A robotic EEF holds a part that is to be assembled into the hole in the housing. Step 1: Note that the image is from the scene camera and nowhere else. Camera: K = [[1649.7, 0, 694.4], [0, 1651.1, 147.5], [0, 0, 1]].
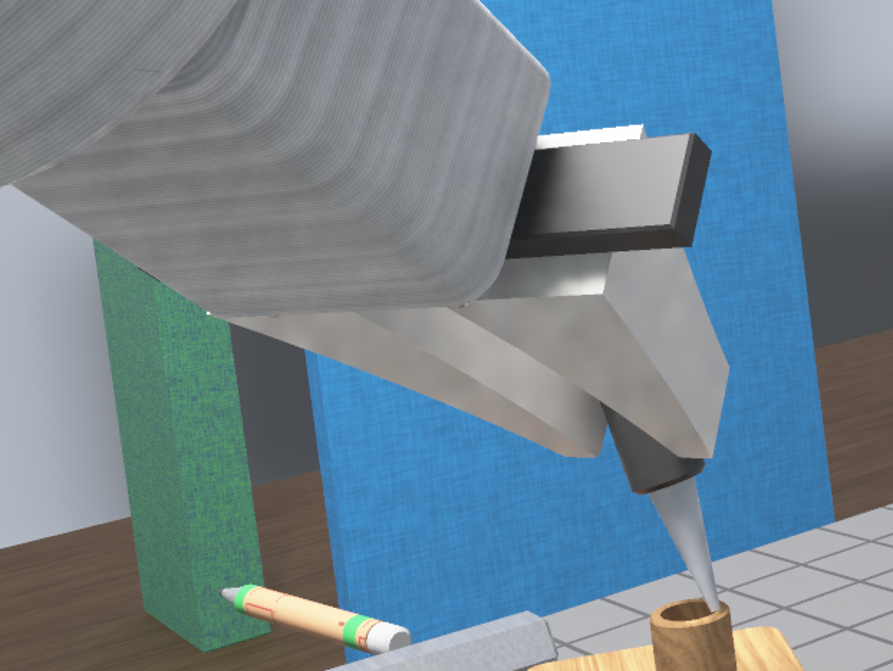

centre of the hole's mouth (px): (689, 611)
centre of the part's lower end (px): (715, 610)
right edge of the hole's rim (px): (717, 607)
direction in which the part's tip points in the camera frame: [0.34, 0.94, -0.10]
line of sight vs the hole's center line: 72°
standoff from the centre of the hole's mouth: 0.4 mm
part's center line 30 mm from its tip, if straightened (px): (695, 443)
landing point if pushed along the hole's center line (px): (716, 612)
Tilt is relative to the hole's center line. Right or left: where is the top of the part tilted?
left
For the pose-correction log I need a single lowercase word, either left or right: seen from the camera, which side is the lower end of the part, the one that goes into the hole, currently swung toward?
right
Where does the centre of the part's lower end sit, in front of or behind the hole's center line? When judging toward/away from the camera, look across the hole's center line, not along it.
in front
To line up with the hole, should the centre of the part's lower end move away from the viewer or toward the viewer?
away
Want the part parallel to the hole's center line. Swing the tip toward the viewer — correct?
no
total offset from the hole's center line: 5.3 mm
